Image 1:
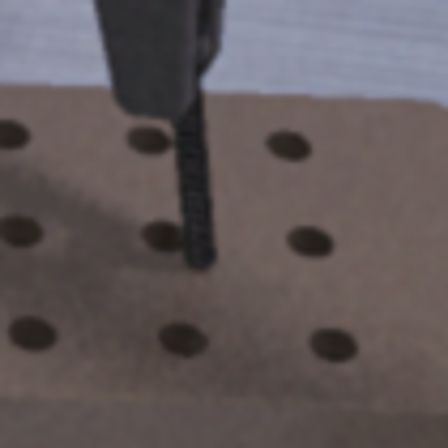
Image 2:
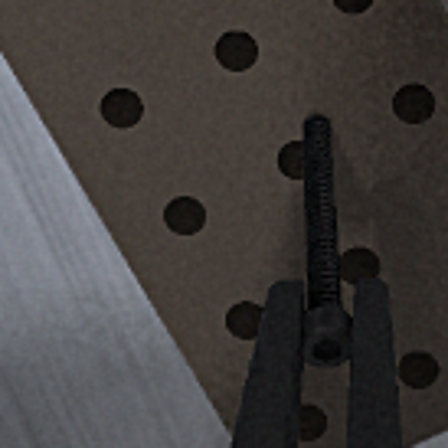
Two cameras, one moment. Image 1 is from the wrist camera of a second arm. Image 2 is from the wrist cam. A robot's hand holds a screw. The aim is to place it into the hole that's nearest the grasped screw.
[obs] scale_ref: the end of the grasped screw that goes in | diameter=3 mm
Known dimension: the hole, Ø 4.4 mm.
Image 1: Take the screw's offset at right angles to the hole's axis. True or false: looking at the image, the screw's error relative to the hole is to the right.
True

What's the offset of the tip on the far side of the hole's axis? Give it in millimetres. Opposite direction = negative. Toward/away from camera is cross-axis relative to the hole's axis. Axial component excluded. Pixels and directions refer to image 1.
-2.7

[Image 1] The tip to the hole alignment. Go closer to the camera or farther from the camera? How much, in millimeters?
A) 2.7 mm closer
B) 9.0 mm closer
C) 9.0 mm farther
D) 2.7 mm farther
D

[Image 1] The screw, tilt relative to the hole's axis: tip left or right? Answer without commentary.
Right

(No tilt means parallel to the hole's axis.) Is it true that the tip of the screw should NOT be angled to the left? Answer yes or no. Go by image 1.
no
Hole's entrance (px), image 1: (165, 236)
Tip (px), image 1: (201, 260)
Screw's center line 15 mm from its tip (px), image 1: (189, 133)
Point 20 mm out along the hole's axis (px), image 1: (204, 63)
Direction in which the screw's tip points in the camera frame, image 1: [0.18, 0.70, 0.69]
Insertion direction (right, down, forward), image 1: [-0.06, 0.71, 0.70]
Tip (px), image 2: (316, 125)
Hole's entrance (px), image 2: (298, 160)
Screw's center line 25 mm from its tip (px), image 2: (326, 335)
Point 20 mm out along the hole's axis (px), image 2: (278, 284)
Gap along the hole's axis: 0.5 mm
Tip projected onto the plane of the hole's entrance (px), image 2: (316, 123)
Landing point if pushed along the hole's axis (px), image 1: (200, 264)
